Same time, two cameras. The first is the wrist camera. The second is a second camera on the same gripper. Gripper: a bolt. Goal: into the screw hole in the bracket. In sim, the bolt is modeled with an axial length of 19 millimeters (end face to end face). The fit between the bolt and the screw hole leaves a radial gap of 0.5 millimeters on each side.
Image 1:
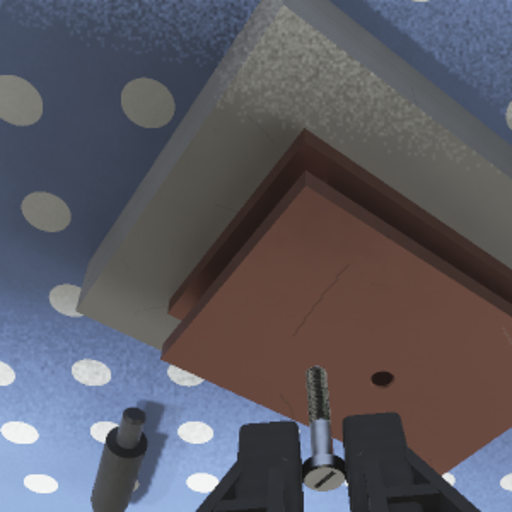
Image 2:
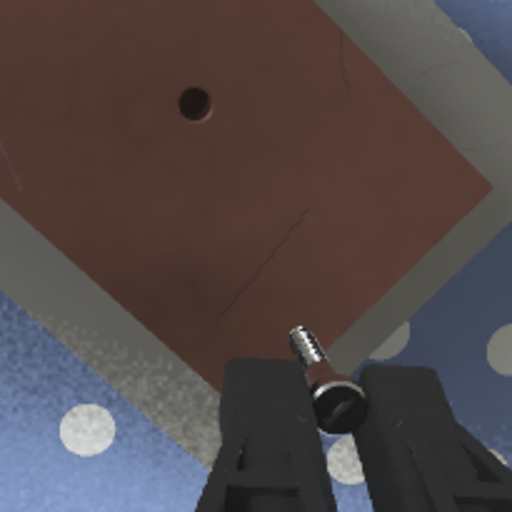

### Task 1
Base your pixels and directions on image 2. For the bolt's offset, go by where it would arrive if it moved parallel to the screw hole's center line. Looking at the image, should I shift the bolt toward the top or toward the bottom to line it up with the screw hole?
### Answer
Shift it toward the top of the image.
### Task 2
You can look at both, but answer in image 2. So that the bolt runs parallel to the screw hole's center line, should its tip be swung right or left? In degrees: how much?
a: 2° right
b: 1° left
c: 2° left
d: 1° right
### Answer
c
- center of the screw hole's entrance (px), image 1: [382, 380]
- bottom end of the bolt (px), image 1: [316, 372]
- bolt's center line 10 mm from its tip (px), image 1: [320, 426]
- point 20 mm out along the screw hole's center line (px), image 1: [391, 470]
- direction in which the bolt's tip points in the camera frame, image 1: [-0.07, -0.75, 0.65]
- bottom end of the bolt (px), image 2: [300, 338]
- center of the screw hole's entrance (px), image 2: [195, 104]
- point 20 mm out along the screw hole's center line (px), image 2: [222, 136]
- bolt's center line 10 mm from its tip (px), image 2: [319, 374]
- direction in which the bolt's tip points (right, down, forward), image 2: [-0.03, -0.27, 0.96]
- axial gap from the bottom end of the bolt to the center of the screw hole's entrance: 18.4 mm
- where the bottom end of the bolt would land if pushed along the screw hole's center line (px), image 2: [267, 285]
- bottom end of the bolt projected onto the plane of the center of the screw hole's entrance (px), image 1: [313, 288]
